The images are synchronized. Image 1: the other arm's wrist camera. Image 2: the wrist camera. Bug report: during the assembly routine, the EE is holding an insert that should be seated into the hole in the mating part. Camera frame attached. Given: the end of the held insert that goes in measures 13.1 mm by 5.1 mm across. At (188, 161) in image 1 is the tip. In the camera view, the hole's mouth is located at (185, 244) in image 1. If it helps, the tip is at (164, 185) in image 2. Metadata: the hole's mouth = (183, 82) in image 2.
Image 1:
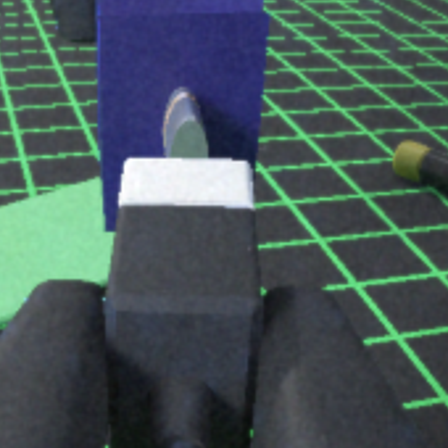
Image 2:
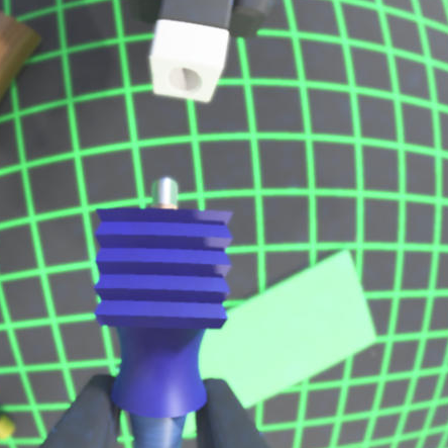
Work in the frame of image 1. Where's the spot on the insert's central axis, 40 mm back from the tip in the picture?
(157, 17)

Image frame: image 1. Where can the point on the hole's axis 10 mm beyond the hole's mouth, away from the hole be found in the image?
(187, 196)

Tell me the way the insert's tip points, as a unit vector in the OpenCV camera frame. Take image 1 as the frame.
[0.10, 0.64, -0.76]

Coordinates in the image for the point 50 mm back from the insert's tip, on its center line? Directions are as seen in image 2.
(157, 423)

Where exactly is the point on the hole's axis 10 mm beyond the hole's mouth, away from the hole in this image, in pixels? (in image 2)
(175, 126)

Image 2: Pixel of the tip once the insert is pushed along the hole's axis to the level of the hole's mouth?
(182, 85)

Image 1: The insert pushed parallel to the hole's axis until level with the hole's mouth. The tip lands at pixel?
(186, 259)

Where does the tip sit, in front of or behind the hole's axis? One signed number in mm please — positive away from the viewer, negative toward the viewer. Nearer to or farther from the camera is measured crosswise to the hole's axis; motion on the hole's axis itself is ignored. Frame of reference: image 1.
2

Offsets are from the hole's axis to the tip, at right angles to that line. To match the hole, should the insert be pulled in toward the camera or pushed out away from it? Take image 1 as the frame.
Pulled in

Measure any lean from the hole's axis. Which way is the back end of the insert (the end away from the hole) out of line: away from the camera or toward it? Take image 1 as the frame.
Toward it

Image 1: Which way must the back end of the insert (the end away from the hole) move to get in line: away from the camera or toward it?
Away from the camera

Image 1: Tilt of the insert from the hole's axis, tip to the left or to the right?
right

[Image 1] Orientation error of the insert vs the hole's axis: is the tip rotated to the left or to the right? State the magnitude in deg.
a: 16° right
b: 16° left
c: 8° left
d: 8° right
d
